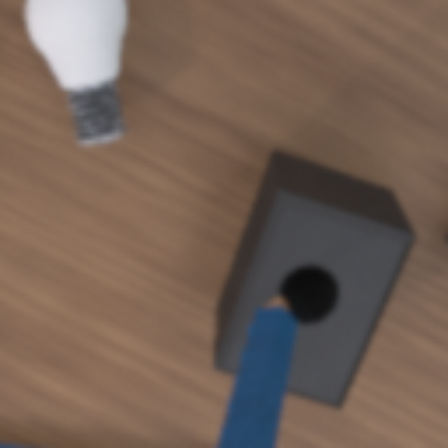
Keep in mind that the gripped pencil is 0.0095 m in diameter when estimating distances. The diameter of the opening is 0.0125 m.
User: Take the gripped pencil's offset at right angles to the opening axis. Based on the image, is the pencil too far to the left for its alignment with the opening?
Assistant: Yes

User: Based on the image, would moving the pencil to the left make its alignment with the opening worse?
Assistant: Yes

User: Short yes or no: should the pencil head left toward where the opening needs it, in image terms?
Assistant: No

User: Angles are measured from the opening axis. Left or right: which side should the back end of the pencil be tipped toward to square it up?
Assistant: Right

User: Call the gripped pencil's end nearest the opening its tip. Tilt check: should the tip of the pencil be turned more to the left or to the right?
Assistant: left

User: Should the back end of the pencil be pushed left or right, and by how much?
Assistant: Right, 6.0°
